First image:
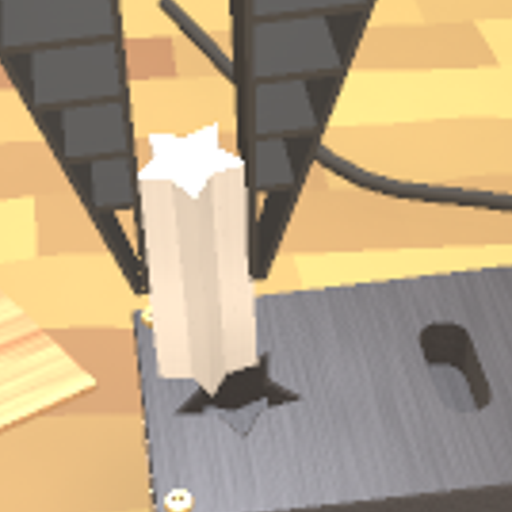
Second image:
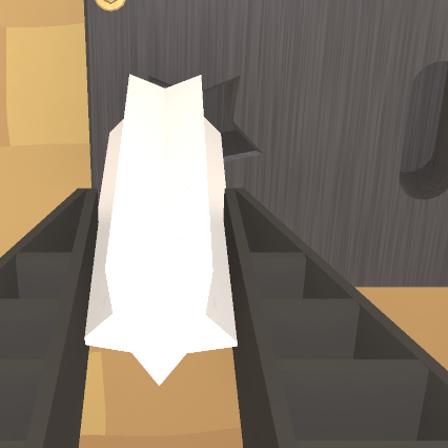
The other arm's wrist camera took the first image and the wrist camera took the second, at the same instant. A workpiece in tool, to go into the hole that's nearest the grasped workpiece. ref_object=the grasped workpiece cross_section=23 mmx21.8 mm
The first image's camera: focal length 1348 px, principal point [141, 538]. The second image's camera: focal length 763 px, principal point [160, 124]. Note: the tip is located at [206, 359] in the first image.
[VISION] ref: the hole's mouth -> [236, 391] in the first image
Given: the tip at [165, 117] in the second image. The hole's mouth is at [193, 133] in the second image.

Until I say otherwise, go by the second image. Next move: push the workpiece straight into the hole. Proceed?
No. Tilt the workpiece's rear end 6° towards the camera, pivoting on its tip. Move the workpiece 6 mm right and 6 mm away from the camera. Then guide it straight in.
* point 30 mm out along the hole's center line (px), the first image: [230, 289]
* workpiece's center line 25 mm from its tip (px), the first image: [199, 280]
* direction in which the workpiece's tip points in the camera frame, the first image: [0.10, 0.58, 0.81]
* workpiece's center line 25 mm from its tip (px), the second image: [163, 187]
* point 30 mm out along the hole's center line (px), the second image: [199, 202]
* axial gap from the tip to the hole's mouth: 6 mm
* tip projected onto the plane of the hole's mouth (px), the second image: [165, 106]
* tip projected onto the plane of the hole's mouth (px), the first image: [208, 377]
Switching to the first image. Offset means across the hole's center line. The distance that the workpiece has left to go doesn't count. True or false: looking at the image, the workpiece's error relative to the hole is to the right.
False
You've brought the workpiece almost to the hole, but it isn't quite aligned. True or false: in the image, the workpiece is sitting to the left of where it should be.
True
